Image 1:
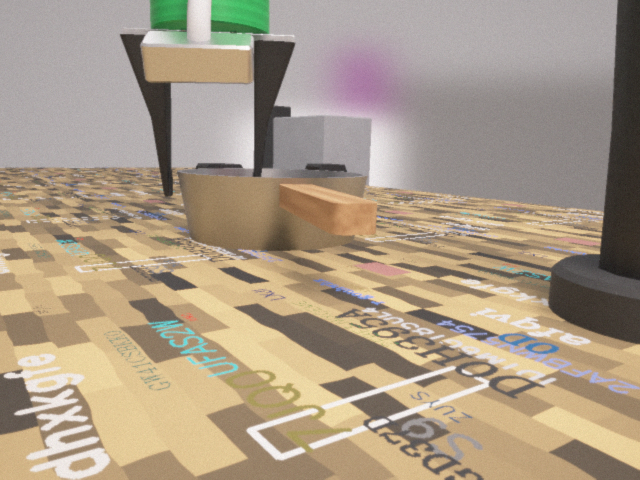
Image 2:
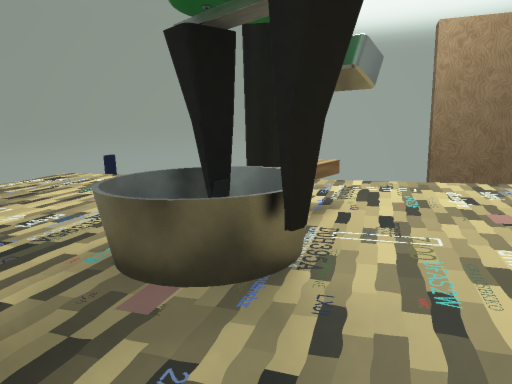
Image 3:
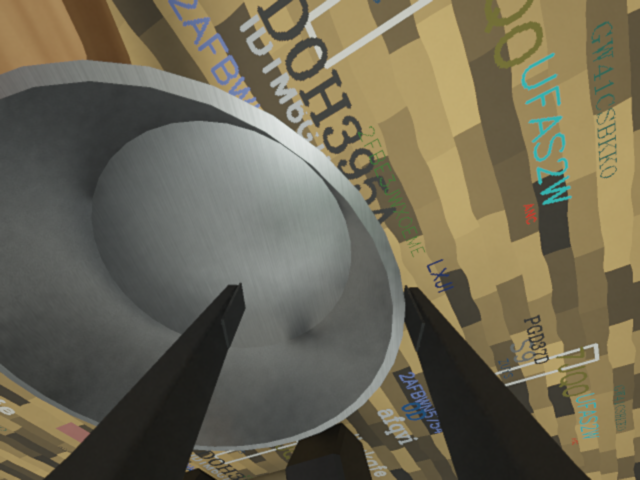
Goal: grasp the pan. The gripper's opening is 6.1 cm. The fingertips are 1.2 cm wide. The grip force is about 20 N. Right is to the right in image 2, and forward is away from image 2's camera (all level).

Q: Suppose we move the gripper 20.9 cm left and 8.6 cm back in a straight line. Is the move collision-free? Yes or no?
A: No
